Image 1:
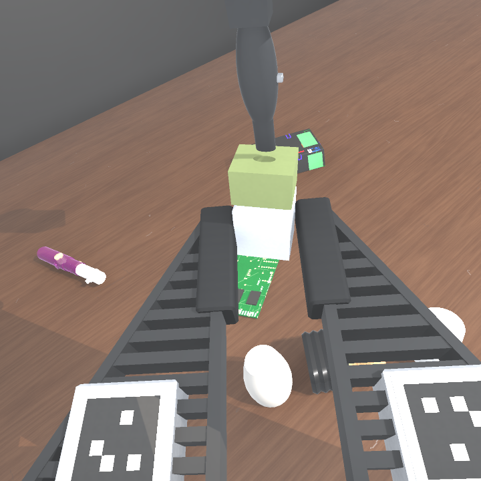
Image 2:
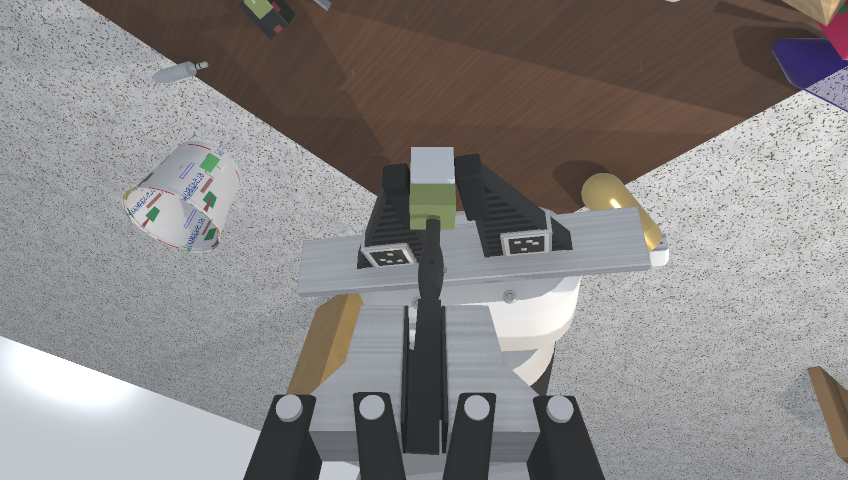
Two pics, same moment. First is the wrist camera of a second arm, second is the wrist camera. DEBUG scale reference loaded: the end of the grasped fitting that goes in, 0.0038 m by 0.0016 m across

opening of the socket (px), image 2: (432, 217)
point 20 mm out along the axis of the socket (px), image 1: (262, 43)
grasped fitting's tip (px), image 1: (265, 149)
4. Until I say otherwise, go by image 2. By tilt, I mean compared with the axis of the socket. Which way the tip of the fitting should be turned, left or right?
It should be turned to the left.
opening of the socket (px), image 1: (264, 158)
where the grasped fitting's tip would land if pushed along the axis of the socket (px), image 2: (433, 215)
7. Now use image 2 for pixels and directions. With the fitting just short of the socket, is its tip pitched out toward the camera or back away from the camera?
Out toward the camera
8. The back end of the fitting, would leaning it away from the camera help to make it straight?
No
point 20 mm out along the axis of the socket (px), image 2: (433, 281)
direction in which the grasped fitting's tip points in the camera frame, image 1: [0.15, 0.58, 0.80]
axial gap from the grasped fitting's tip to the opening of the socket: 1.6 mm
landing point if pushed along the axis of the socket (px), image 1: (266, 156)
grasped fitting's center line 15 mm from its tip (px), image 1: (257, 72)
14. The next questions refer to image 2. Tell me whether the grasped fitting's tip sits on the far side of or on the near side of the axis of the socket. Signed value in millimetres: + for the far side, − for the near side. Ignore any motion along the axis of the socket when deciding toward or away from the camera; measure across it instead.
-0.8
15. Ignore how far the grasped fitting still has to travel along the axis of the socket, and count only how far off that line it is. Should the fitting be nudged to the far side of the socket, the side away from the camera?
Yes
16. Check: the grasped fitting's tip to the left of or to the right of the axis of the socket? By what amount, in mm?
0.2 mm right
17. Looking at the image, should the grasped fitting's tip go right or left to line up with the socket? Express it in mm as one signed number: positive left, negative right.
0.2
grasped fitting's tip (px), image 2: (433, 220)
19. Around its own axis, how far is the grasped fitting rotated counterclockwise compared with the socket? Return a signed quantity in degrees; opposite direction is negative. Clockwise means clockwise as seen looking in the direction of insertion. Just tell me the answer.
0
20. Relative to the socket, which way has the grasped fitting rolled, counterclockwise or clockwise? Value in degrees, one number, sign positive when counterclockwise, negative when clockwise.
0
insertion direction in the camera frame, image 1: [0.07, 0.71, 0.70]
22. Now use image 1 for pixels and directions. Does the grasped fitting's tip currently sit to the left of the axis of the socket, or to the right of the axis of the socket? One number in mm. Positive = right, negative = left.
0.3
